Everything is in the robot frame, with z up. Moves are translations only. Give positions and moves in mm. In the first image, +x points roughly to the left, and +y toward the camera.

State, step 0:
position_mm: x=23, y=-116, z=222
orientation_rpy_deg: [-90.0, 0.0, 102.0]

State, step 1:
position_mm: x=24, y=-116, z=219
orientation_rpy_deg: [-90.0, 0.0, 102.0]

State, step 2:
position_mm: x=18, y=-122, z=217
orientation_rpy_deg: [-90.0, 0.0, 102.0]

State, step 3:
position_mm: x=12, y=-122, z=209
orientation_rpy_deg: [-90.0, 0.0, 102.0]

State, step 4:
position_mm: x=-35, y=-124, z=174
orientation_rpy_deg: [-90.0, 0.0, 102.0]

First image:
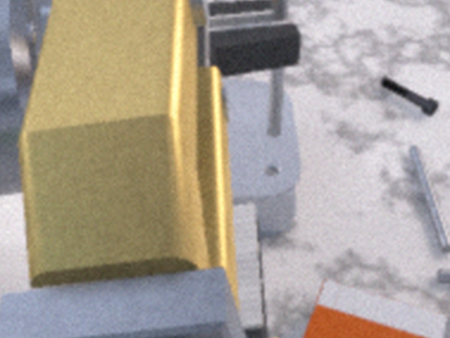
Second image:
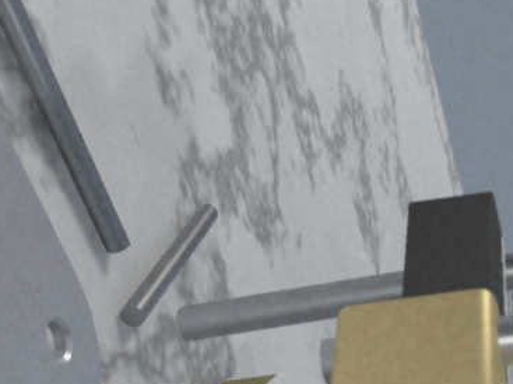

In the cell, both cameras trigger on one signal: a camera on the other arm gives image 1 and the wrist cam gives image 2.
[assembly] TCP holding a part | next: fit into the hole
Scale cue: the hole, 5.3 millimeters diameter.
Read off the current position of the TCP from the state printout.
x=-35, y=-124, z=174
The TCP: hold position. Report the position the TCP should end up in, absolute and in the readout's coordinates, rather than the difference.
x=-35, y=-124, z=174
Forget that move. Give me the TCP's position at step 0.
x=23, y=-116, z=222
